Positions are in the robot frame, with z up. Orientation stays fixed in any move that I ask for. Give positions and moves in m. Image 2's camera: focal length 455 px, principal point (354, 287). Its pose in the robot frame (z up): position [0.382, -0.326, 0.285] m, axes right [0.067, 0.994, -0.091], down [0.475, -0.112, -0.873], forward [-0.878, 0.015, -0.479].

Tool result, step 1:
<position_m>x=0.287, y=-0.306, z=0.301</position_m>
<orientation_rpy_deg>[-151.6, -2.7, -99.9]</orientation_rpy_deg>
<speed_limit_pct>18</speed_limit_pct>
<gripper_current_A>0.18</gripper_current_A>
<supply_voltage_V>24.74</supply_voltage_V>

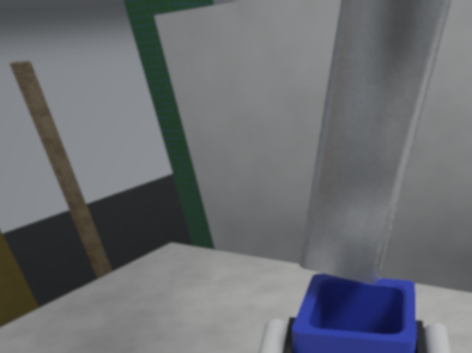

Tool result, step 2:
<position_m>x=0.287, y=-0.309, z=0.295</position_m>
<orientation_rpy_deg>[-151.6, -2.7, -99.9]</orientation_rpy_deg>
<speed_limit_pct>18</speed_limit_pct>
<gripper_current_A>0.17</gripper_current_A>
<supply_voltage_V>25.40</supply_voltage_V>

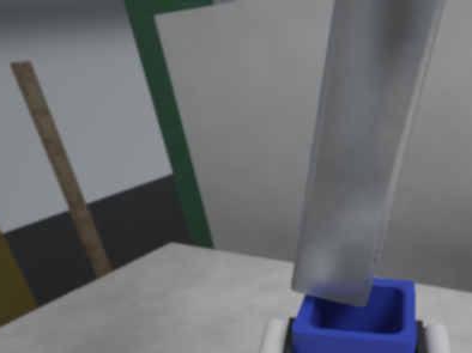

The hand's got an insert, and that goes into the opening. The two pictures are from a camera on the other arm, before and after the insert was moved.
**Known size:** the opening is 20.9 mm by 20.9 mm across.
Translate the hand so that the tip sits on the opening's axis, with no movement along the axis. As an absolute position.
x=0.295, y=-0.303, z=0.294

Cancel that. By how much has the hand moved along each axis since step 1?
x=0.000, y=-0.003, z=-0.006
